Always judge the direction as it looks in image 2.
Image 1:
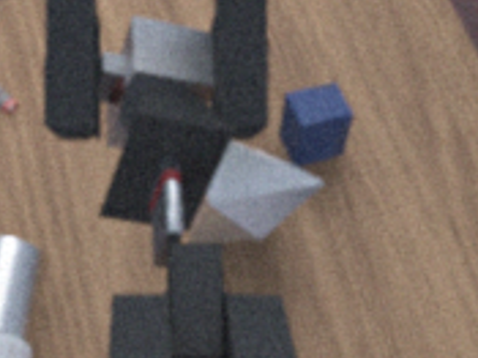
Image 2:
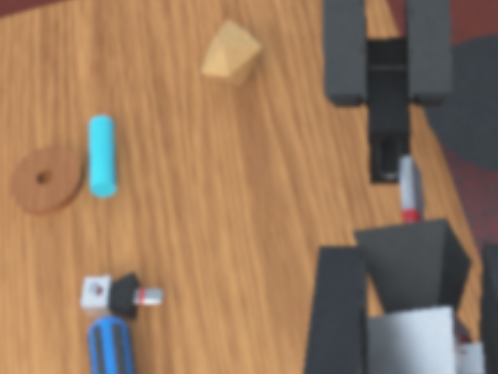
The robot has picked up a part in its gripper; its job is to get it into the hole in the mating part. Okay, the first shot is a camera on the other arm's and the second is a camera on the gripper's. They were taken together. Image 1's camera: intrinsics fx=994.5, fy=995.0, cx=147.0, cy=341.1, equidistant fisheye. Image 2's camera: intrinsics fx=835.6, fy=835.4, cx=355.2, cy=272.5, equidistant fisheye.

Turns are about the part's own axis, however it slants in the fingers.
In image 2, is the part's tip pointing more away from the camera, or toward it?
Away
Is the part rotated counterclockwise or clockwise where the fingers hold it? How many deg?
16 degrees counterclockwise
